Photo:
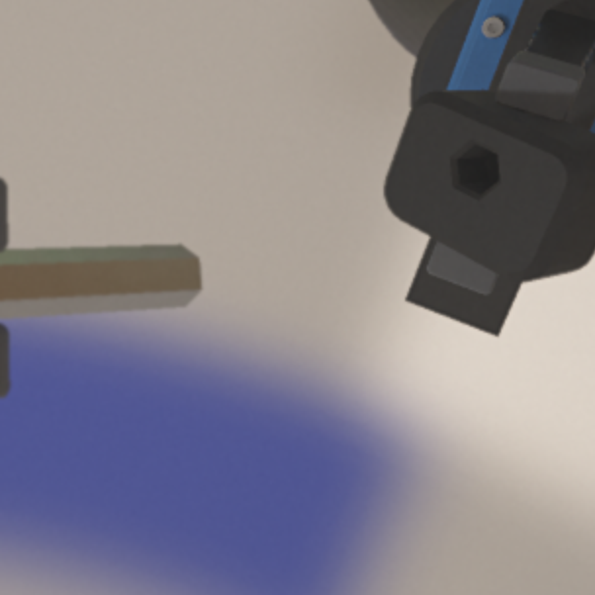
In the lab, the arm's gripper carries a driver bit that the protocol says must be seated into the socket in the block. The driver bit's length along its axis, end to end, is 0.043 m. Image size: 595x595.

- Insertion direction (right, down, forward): [0.82, -0.10, 0.57]

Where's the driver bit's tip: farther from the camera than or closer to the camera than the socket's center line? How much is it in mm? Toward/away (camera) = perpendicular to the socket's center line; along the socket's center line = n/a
Closer, 4.5 mm

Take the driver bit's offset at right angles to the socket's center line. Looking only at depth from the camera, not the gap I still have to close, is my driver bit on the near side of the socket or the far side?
It's on the near side.
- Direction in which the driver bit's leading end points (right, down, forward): [0.87, -0.02, 0.50]

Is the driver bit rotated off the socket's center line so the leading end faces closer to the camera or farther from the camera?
Closer

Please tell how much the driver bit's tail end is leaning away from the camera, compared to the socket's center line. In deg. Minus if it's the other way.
5
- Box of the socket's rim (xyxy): [454, 145, 497, 193]
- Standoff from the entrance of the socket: 73.2 mm
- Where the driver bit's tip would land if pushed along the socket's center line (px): (507, 224)

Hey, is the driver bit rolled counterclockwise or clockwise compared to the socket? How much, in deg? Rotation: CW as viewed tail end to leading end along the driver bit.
Counterclockwise, 3 degrees
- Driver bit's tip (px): (186, 275)
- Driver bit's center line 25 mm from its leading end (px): (14, 283)

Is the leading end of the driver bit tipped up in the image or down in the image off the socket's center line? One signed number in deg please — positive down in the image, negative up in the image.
5
